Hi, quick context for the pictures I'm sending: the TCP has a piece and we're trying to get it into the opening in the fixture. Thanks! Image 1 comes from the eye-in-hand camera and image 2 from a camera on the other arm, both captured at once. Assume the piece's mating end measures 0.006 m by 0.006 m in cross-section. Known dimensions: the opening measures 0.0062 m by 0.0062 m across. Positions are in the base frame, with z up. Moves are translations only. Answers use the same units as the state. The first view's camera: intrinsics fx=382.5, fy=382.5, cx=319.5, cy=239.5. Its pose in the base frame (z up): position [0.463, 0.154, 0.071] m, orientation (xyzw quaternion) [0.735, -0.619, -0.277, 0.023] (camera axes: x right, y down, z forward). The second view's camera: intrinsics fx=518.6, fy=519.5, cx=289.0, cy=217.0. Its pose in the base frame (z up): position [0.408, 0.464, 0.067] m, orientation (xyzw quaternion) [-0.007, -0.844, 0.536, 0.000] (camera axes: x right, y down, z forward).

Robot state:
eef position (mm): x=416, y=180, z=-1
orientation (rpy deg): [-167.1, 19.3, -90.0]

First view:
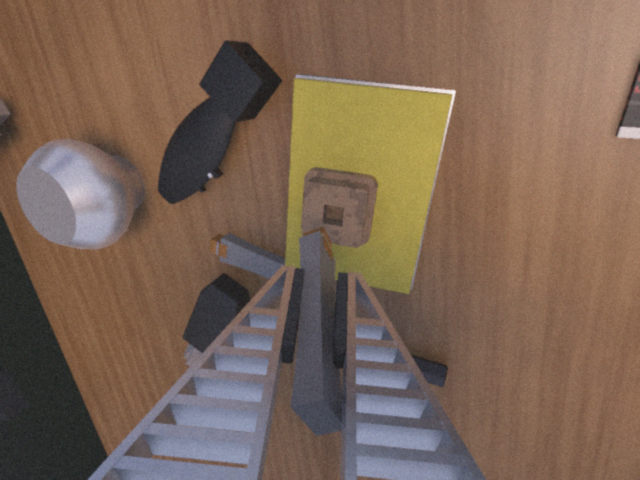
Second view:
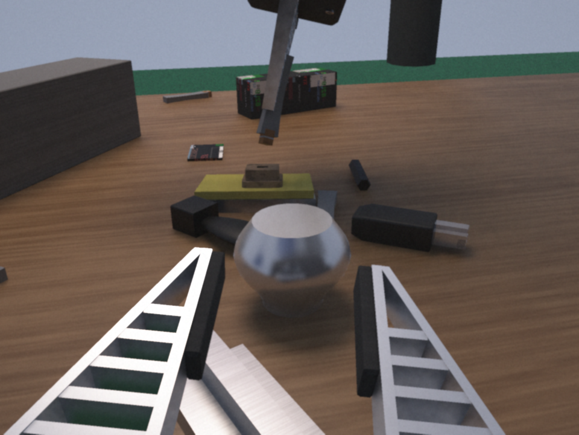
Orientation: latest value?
[-167.1, 19.3, -90.0]

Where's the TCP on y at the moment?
180 mm

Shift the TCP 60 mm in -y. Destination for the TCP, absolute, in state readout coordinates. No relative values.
x=416, y=120, z=-1
